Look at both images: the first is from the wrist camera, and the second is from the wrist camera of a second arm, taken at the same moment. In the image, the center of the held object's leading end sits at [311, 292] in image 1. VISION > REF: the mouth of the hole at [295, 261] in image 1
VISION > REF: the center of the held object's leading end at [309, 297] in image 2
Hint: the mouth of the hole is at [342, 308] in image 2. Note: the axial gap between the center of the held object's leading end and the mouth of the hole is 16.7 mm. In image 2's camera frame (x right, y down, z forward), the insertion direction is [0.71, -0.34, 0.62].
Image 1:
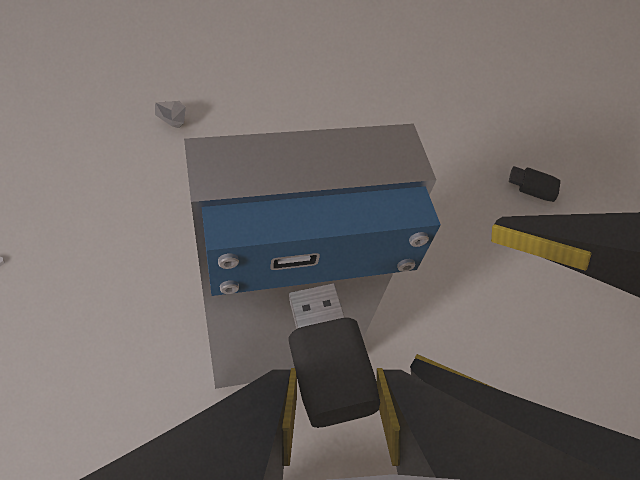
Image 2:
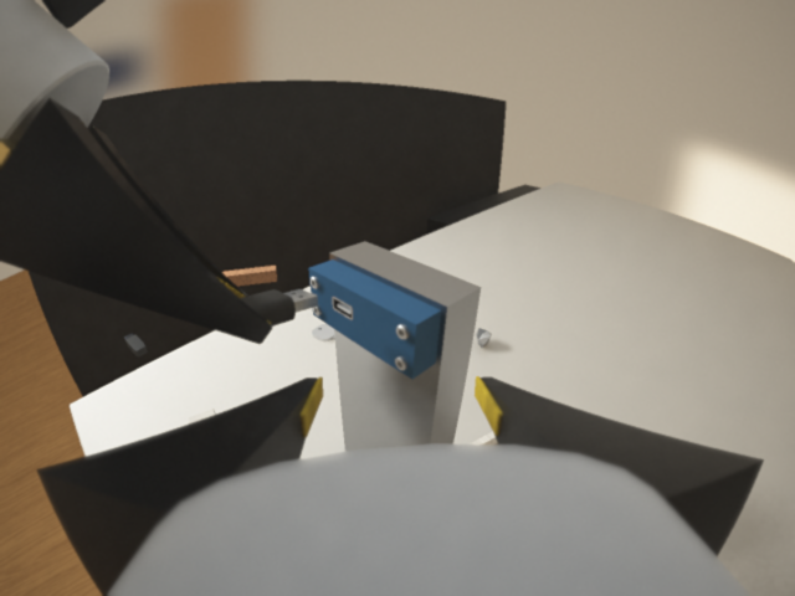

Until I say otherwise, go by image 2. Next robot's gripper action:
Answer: Tilt the held object's back end 5° down in the image and 5° away from the camera, pivoting on its tip. Roll it 7° clockwise, as seen from its back end. Shift the held object 9.6 mm down in the image and 7.0 mm away from the camera. Then push it straight in.
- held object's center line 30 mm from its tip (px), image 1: [341, 399]
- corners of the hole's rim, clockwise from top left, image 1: [274, 259], [317, 254], [315, 263], [273, 268]
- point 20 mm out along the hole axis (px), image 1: [308, 323]
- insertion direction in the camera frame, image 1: [-0.21, -0.84, 0.50]
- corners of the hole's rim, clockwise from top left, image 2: [333, 297], [351, 308], [351, 318], [333, 307]
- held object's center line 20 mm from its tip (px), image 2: [266, 309]
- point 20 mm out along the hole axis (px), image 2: [305, 324]
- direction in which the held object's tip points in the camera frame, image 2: [0.69, -0.23, 0.69]
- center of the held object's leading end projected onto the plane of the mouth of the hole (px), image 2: [341, 284]
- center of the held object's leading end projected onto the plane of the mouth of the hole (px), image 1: [299, 239]
